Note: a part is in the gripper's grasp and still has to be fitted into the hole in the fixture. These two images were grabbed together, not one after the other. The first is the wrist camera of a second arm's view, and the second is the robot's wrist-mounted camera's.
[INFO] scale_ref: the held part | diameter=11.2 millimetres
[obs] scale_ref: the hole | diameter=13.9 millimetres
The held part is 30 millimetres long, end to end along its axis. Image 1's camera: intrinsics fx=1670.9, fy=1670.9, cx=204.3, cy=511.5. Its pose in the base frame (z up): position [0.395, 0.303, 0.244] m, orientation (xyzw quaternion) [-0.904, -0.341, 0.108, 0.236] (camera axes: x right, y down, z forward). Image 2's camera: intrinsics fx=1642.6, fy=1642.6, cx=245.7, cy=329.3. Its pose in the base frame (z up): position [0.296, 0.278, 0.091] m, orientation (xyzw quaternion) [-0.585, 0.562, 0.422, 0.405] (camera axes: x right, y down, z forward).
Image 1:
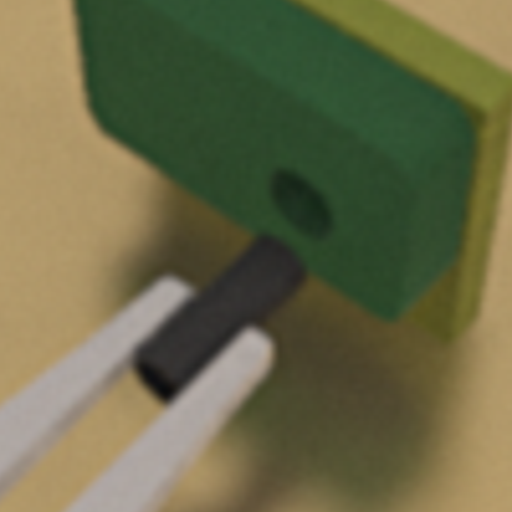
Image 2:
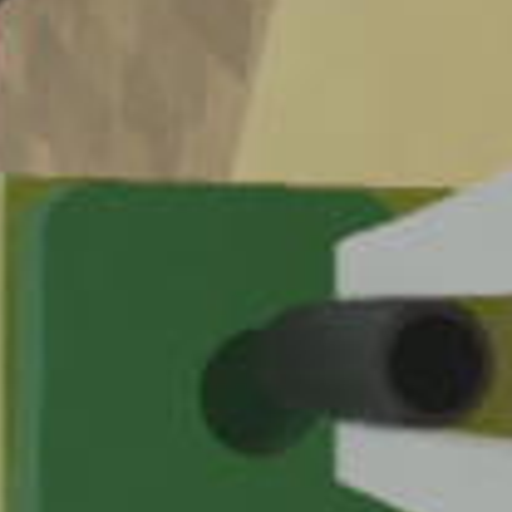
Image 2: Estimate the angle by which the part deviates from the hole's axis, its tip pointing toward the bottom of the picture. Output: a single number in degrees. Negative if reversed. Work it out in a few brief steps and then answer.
Tip at (309, 357)
30 mm back along its center line: (434, 363)
If it were straight, that would be at (437, 378)
The difference has a component of 13.9 px toward the top of the picture
At about 12.08 px/mm, that's 13.9 / 12.08 = 1.2 mm
Its rear end leans asin(1.2 / 30) = 2° that way, so its tip points toward the bottom of the picture
=> 2

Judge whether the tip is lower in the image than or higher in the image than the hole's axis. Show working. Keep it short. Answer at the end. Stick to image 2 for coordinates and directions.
Tip at (309, 357), hole at (261, 392)
Gap along the axis ≈ 10.1 mm
Pushed straight in, it lands at (276, 352)
Its miss has a component of 41.7 px toward the top of the picture
Scale that way ≈ 9.45 px/mm
Offset = 41.7 / 9.45 = 4.4 mm
=> higher
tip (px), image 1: (280, 261)
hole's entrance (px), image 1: (300, 205)
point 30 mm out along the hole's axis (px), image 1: (176, 319)
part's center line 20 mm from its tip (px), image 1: (200, 341)
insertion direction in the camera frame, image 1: [0.67, -0.66, 0.35]
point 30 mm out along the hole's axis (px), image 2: (372, 418)
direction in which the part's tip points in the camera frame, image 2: [-0.31, 0.00, 0.95]
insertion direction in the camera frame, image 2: [-0.32, -0.04, 0.95]
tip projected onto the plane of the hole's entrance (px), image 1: (320, 224)

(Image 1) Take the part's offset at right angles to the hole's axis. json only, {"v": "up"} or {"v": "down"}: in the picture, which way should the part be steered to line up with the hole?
{"v": "up"}

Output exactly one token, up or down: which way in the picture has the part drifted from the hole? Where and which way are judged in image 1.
down
